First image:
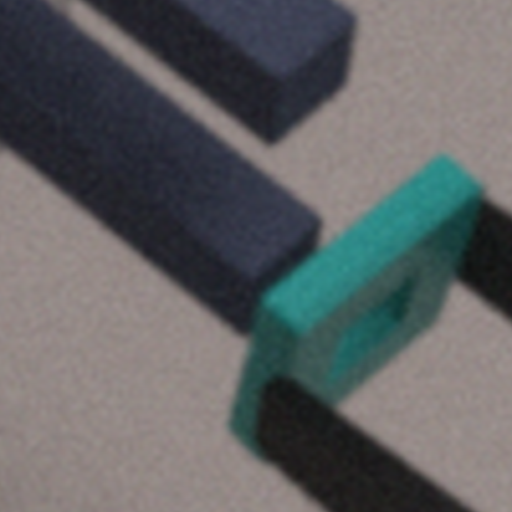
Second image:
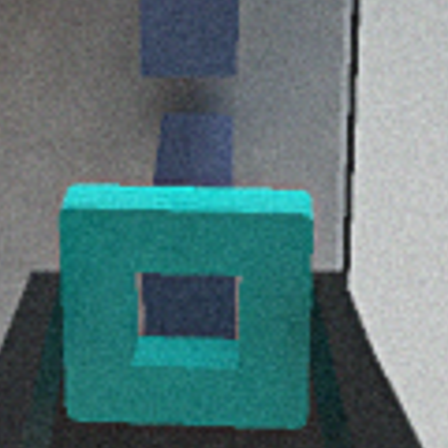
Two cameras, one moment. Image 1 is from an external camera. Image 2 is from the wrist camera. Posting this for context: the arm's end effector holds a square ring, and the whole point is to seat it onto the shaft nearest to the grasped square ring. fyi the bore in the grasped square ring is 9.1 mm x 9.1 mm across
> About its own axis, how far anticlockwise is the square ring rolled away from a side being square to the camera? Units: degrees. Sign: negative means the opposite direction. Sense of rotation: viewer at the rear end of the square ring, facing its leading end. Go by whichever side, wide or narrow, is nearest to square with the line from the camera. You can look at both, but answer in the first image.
-29.0

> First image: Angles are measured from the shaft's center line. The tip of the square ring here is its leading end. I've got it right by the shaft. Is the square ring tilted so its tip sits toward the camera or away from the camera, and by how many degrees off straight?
Tip toward the camera, 2.7°

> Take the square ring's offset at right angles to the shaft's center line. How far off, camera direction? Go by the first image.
3 mm too close to the camera.

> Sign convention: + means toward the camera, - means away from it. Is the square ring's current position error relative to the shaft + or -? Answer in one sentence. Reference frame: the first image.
The error is +.

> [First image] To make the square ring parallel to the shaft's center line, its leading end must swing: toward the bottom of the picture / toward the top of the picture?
down

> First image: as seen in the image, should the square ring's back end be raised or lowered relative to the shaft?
it should be raised.

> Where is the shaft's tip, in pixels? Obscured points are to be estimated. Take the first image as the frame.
(283, 279)

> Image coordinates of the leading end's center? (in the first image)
(332, 292)

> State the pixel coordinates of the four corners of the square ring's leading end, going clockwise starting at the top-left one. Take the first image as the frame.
(258, 298), (446, 146), (400, 286), (222, 433)

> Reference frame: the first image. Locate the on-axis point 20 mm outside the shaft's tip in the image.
(473, 430)

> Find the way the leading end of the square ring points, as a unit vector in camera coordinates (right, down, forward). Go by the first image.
[-0.69, -0.66, 0.29]

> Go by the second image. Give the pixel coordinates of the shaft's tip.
(188, 299)

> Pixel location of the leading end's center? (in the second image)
(188, 293)

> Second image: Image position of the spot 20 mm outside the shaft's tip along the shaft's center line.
(181, 421)

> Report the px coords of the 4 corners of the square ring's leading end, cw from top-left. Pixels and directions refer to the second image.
(65, 182), (312, 188), (305, 398), (74, 390)

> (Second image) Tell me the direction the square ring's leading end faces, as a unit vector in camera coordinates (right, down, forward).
[0.06, -0.34, 0.94]

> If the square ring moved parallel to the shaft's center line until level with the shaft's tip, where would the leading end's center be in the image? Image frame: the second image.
(190, 268)

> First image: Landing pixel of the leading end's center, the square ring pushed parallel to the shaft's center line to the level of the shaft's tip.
(287, 256)

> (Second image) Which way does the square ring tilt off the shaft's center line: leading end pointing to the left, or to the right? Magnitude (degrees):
right, 1.6°
